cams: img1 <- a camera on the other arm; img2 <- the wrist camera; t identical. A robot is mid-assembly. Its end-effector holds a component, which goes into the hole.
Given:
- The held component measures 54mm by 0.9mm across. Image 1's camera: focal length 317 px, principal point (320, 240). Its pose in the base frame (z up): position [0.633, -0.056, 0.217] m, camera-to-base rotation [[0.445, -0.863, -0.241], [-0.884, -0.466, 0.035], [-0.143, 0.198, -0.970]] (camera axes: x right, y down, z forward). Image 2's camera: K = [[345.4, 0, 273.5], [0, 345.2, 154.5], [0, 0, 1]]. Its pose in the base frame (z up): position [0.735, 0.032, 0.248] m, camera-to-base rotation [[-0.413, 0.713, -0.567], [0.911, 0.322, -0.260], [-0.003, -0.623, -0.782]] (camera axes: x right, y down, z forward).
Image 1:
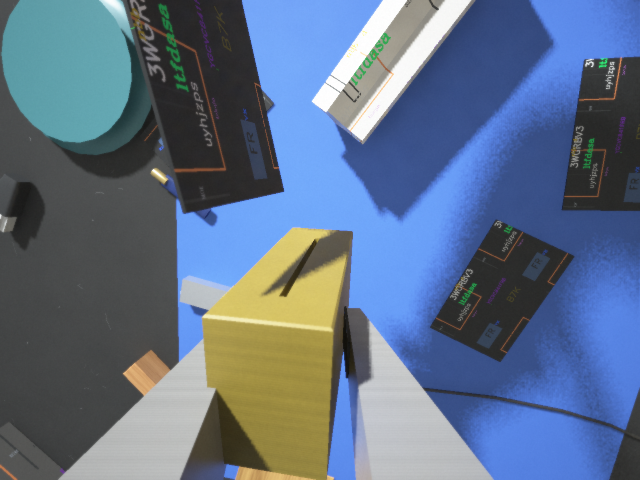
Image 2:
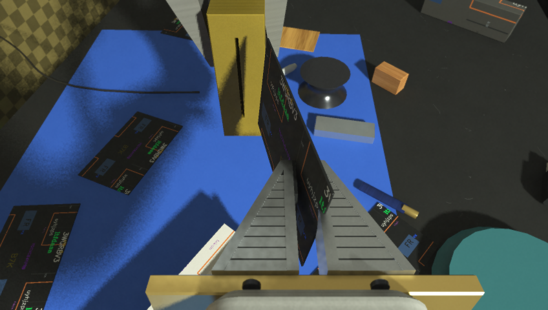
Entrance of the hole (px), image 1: (304, 260)
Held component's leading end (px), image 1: (248, 199)
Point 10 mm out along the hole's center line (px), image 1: (304, 230)
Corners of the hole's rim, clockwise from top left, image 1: (314, 238), (319, 238), (286, 296), (279, 295)
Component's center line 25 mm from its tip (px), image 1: (225, 107)
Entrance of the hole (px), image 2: (240, 81)
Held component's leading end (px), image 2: (262, 85)
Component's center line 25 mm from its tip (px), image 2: (274, 119)
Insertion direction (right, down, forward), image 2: [0.00, -0.74, 0.68]
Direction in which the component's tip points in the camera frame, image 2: [-0.24, -0.75, 0.61]
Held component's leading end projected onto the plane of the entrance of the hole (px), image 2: (263, 62)
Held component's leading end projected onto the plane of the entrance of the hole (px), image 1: (250, 270)
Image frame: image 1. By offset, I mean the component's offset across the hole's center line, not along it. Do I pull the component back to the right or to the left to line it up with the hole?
right
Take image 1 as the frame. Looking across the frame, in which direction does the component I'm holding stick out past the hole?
To the left.
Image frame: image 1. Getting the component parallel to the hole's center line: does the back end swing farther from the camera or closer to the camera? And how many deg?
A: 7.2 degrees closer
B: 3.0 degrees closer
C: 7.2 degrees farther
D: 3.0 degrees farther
A
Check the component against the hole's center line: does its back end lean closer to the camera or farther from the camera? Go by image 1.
Farther
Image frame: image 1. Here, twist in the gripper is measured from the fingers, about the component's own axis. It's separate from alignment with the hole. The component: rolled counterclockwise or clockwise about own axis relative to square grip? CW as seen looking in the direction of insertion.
Clockwise
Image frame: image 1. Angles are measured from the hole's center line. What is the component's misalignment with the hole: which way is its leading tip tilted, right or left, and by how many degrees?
Right, 12.5 degrees
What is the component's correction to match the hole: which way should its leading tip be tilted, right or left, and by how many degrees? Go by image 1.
Left, 12.5 degrees
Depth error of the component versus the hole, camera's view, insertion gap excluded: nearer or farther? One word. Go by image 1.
nearer
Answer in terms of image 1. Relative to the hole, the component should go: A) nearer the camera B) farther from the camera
B
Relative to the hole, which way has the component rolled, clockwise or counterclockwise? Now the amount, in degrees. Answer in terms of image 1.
6.1 degrees clockwise
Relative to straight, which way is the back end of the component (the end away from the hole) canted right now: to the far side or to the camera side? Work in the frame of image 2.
Far side
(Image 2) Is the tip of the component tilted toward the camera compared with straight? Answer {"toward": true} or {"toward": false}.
{"toward": true}
